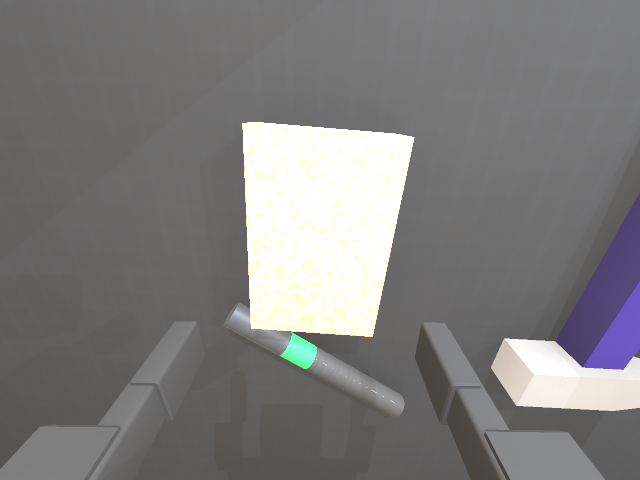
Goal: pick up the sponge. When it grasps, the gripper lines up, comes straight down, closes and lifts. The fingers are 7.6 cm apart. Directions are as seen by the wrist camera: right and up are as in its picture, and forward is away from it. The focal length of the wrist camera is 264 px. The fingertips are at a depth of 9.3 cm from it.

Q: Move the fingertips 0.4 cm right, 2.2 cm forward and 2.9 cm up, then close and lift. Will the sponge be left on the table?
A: Yes.

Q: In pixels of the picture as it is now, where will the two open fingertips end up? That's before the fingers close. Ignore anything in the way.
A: (232, 254) and (407, 255)

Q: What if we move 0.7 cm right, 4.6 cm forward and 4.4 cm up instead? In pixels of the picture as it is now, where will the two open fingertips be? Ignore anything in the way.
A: (253, 223) and (398, 223)

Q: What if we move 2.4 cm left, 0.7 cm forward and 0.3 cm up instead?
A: (147, 325) and (347, 326)

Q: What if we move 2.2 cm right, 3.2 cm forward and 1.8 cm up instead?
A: (278, 276) and (439, 277)

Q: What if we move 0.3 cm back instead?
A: (197, 342) and (420, 344)

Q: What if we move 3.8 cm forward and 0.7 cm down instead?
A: (235, 324) and (389, 325)

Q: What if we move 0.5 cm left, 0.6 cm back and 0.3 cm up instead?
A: (178, 336) and (408, 337)

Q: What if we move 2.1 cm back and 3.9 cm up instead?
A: (167, 227) and (446, 227)
